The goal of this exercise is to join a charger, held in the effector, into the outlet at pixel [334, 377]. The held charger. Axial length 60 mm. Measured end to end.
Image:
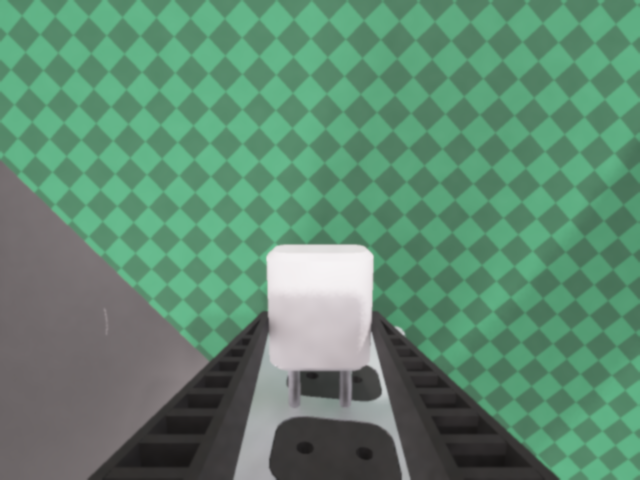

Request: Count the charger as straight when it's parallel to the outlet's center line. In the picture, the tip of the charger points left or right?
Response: right
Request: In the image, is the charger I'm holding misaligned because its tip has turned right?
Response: Yes
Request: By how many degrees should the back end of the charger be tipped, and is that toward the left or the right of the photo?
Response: 4°, toward the right.
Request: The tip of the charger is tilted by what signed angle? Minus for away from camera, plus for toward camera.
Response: -2°
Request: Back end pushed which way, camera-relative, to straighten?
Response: Away from the camera.
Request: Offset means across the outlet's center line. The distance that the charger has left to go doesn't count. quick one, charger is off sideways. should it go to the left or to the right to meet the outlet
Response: to the right
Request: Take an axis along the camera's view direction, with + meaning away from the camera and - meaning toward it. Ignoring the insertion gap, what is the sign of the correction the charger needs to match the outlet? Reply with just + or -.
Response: +
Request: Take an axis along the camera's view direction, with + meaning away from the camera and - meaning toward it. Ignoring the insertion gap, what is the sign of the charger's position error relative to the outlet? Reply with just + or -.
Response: -
